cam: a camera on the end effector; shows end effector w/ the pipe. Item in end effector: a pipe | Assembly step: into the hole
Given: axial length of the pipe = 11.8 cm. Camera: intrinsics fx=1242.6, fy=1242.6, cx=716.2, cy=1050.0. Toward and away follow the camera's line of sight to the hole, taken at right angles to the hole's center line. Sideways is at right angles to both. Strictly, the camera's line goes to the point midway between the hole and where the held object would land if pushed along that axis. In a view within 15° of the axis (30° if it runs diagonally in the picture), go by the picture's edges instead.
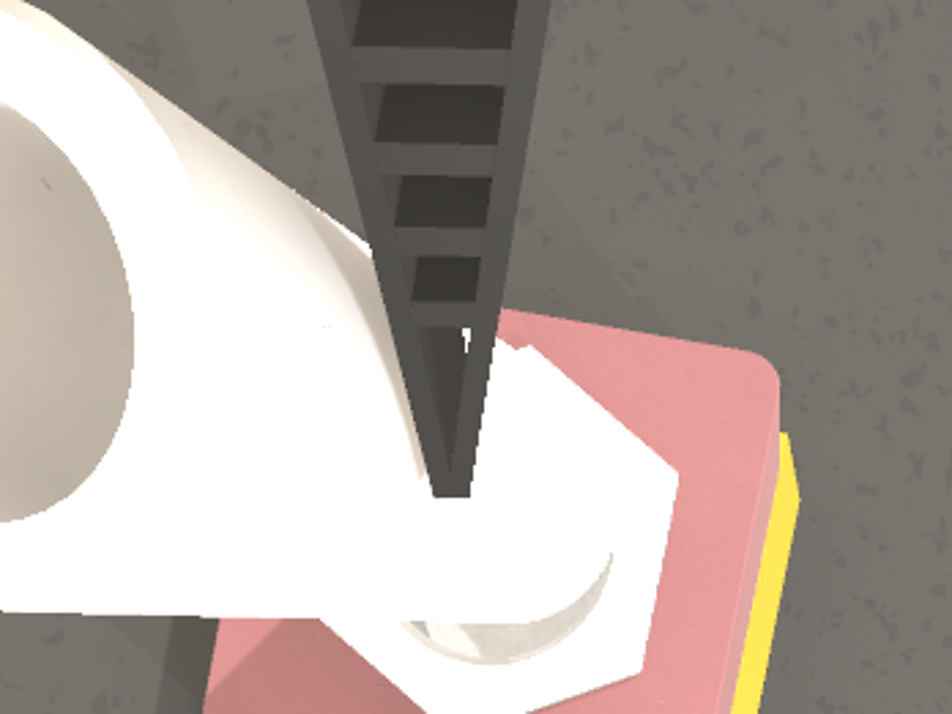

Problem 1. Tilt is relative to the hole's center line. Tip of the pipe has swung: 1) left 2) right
2

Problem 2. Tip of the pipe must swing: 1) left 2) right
1

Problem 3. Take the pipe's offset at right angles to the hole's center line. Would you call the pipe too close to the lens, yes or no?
Yes

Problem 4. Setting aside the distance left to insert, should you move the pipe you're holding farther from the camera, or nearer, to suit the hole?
Farther

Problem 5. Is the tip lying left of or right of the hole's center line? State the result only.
right

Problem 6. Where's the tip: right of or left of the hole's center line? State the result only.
right

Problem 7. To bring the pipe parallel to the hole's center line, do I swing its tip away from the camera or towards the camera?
towards

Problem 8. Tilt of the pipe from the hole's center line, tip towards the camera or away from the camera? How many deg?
12.9° away
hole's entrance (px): [491, 540]
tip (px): [505, 498]
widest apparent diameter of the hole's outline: 230 px
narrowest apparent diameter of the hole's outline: 223 px
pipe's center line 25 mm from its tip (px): [449, 479]
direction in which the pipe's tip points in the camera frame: [0.14, -0.32, 0.94]
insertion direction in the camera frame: [0.05, -0.02, 1.00]
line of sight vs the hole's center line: 24.6°
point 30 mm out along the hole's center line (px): [443, 458]
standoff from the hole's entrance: 17.2 mm
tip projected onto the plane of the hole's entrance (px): [528, 542]
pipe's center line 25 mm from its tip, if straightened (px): [464, 418]
